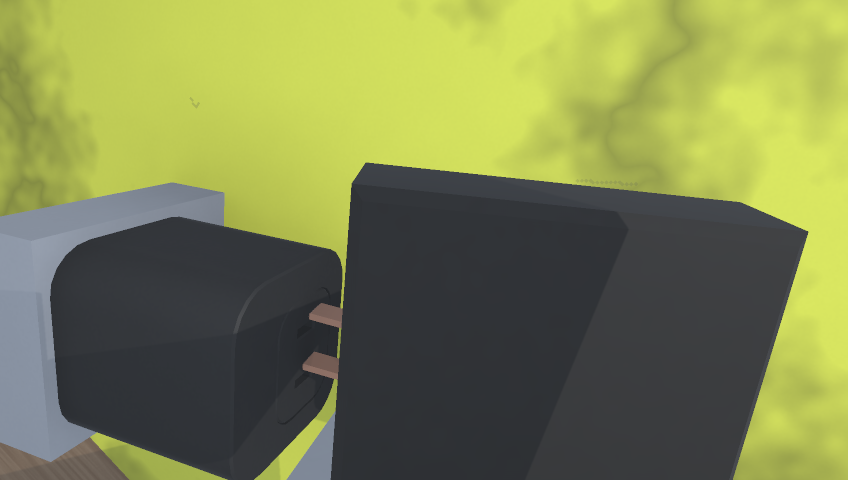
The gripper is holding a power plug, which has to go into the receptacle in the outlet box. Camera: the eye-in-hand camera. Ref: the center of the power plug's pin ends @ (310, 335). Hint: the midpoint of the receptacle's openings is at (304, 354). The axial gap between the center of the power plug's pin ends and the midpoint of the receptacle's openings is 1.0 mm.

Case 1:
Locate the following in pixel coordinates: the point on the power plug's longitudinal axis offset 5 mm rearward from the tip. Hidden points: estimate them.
(331, 341)

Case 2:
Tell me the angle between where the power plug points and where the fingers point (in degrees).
78°

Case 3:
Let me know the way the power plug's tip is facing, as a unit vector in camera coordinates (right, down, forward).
[-0.96, -0.23, 0.16]

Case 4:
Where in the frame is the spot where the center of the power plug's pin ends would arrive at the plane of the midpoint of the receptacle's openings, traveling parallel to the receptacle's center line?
(306, 334)

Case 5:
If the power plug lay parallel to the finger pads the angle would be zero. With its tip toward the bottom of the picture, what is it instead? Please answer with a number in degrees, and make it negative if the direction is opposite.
-4

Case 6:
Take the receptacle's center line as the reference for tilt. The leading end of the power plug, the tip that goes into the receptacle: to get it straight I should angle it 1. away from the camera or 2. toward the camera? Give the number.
1

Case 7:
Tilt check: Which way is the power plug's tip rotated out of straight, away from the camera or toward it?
The tip is rotated 8° toward the camera.

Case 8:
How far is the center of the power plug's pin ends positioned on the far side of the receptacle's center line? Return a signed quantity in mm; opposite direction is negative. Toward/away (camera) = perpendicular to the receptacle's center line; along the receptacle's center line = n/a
-2.1

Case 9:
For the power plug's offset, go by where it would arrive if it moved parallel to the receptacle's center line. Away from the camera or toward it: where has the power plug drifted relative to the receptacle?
Toward it

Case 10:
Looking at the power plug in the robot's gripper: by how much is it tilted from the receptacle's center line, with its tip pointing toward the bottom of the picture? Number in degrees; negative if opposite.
-1

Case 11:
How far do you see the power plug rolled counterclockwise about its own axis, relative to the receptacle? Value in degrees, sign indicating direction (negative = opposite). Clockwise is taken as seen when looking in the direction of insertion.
0

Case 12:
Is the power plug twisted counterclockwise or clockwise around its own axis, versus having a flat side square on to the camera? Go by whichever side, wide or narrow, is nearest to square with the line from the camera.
Counterclockwise

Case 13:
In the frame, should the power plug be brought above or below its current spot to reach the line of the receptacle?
Below
